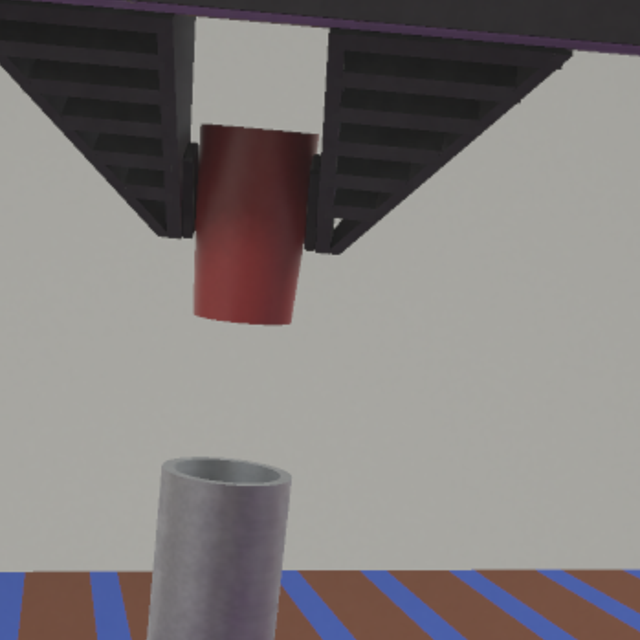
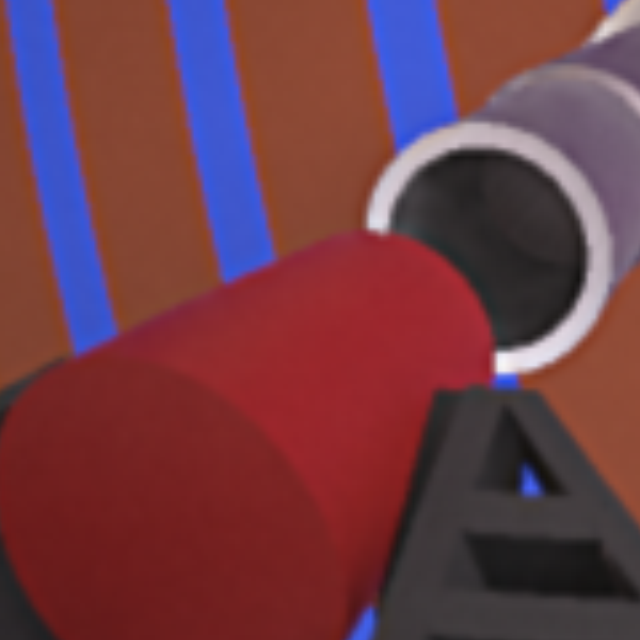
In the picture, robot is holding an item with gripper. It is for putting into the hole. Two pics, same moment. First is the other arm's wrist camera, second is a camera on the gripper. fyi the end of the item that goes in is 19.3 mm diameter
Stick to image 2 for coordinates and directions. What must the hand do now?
It's lined up and straight, so slide it straight in.
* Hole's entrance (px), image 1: [227, 470]
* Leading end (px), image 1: [242, 318]
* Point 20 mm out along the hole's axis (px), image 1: [237, 360]
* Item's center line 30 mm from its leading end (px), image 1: [258, 141]
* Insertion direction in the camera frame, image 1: [-0.09, 0.96, 0.28]
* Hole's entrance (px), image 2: [485, 251]
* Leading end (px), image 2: [379, 348]
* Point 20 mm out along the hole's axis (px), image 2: [413, 315]
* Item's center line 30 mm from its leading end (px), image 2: [176, 534]
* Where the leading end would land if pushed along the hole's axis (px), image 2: [485, 252]
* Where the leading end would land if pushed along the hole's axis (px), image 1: [227, 471]
